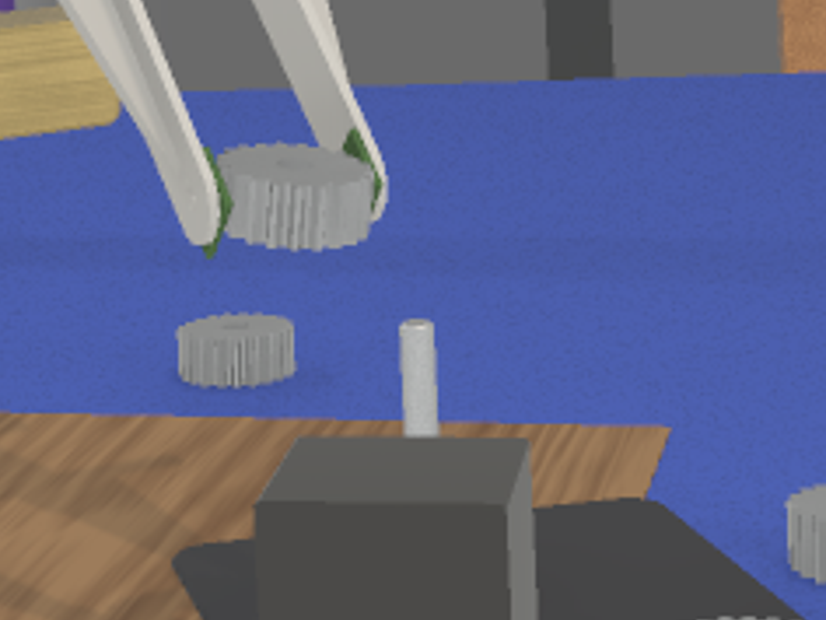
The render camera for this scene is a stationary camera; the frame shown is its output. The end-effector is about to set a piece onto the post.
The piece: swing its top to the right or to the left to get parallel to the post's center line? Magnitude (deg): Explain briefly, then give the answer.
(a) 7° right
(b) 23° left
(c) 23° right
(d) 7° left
Leading end at x=290, y=226
10 mm back along its center line: x=293, y=180
If it were straight, that would be at x=288, y=179
The difference has a component of 5.9 px to the right
At about 4.74 px/mm, that's 5.9 / 4.74 = 1.2 mm
Its top leans asin(1.2 / 10) = 7° that way, so its leading end points to the left
Answer: d

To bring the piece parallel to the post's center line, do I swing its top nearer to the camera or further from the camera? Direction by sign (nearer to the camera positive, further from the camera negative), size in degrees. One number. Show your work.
If it were straight, the piece would be seen about 79° from end-on
It's seen about 73° from end-on
Its top leans 79 - 73 = 6° nearer to the camera, so its leading end points further from the camera
Answer: -6

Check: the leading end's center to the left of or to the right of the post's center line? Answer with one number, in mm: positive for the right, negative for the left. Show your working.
Leading end at x=290, y=226, post at x=416, y=322
Gap along the axis ≈ 22.5 mm
Pushed straight on, it lands at x=295, y=331
Its miss has a component of 121.2 px to the left
Scale that way ≈ 4.72 px/mm
Offset = 121.2 / 4.72 = 25.7 mm
Answer: -25.7
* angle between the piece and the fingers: 56°
